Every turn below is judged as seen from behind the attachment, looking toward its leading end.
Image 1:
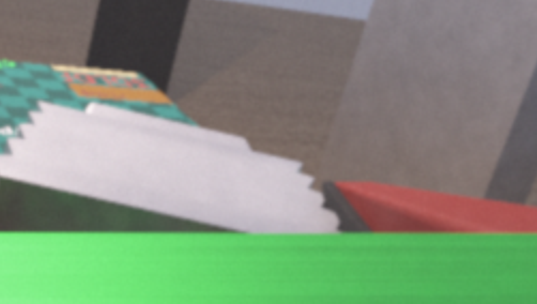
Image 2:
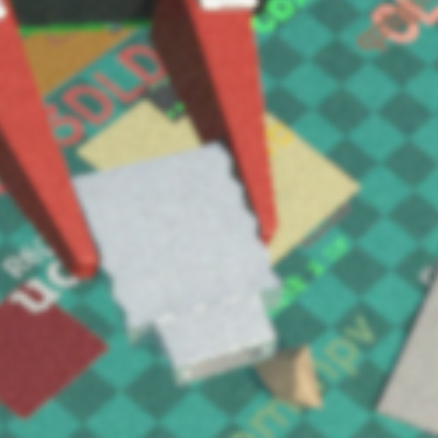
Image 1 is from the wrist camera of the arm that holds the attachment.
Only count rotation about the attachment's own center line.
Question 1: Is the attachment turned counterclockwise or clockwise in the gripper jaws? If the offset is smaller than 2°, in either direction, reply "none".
clockwise
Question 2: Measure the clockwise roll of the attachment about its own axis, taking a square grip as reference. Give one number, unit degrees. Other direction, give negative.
14
